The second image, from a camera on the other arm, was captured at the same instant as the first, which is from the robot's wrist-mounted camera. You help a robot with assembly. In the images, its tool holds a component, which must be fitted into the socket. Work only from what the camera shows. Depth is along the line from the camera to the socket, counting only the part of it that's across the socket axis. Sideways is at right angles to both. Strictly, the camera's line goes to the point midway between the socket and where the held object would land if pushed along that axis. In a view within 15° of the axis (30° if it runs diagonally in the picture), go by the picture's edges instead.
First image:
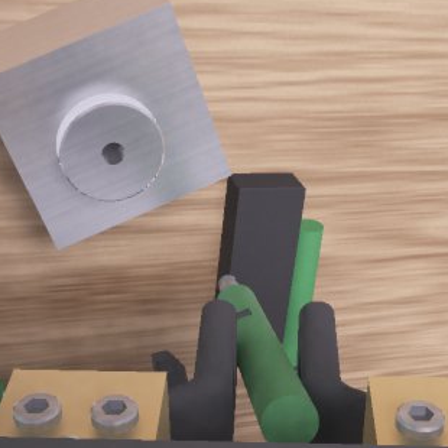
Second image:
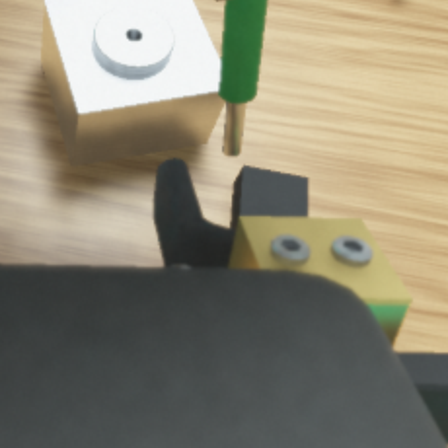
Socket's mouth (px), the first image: [113, 153]
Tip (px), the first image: [227, 284]
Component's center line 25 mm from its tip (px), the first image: [243, 320]
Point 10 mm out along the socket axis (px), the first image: [124, 177]
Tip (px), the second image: [231, 151]
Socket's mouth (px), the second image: [134, 35]
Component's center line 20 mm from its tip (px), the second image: [239, 66]
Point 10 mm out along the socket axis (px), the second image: [141, 3]
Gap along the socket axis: 1 mm
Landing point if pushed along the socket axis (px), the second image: [230, 153]
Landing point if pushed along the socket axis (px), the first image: [226, 282]
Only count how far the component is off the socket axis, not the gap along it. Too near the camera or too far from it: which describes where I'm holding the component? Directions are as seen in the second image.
Too near the camera.
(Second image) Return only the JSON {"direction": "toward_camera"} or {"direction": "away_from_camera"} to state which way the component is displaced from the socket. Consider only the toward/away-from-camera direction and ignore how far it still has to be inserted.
{"direction": "toward_camera"}
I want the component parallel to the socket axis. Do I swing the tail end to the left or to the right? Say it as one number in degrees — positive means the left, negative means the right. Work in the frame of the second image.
-14
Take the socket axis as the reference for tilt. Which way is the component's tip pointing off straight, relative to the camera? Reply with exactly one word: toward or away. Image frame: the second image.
toward
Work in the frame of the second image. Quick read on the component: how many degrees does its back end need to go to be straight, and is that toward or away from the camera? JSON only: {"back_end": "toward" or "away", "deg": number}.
{"back_end": "toward", "deg": 14}
